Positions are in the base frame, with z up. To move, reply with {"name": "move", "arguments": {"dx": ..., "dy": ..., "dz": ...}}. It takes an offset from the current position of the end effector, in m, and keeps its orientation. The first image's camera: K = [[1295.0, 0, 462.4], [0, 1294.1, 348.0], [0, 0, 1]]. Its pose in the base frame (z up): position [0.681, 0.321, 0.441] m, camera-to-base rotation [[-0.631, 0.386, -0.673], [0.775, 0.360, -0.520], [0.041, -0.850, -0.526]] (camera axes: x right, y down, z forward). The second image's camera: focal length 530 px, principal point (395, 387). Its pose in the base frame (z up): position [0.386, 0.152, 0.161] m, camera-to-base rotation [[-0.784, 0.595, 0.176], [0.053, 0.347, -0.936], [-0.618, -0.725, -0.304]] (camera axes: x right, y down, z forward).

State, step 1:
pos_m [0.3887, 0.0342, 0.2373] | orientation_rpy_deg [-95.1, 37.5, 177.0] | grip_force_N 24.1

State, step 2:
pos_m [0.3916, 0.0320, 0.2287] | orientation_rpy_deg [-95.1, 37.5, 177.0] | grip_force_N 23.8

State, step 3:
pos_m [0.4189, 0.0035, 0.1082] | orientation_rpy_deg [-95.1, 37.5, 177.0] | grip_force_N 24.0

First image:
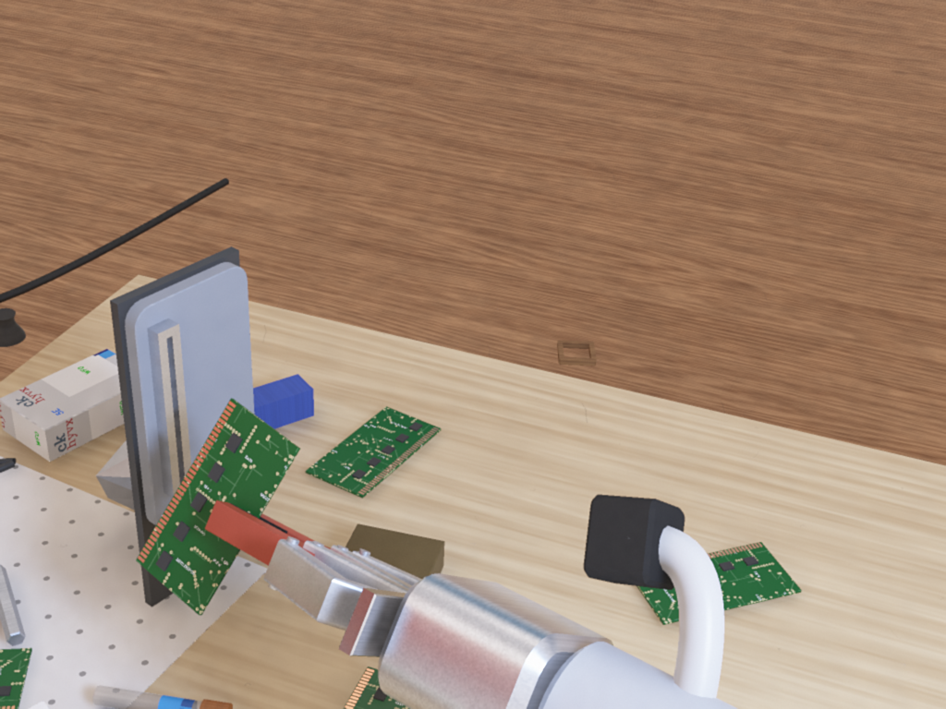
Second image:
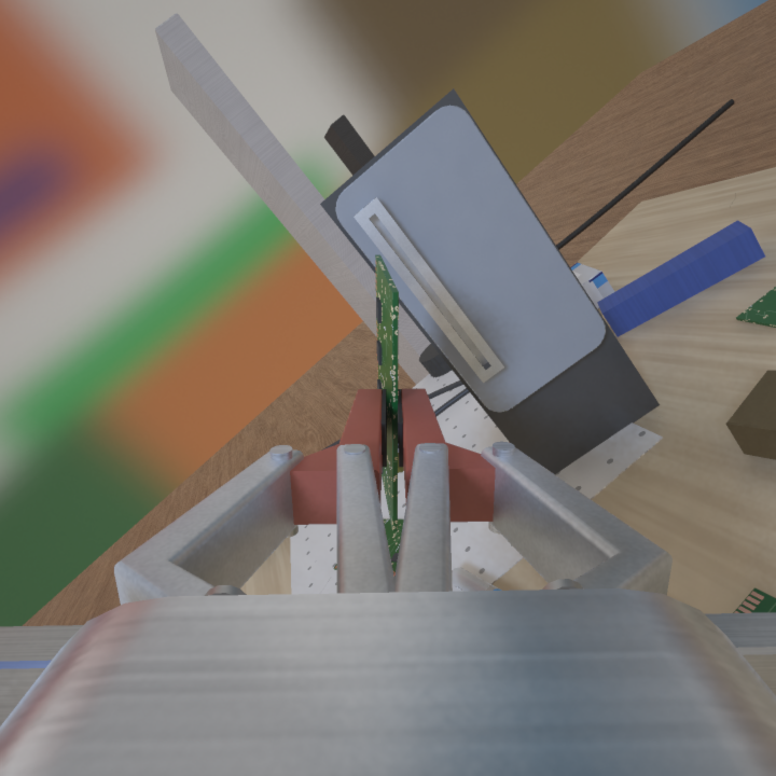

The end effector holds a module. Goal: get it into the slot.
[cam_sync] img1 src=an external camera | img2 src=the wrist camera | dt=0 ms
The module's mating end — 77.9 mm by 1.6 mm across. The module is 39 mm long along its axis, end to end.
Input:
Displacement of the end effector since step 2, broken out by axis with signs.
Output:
[0.0273, -0.0285, -0.1205]
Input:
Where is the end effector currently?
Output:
[0.4189, 0.0035, 0.1082]
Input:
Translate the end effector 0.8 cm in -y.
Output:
{"name": "move", "arguments": {"dx": 0.0000, "dy": -0.0080, "dz": 0.0000}}
